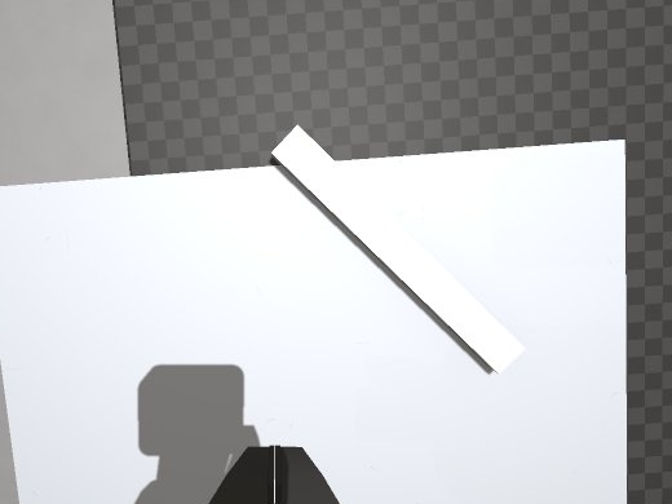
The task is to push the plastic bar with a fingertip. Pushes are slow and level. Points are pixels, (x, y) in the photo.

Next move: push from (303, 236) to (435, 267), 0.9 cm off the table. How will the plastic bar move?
It slides along with almost no turn.
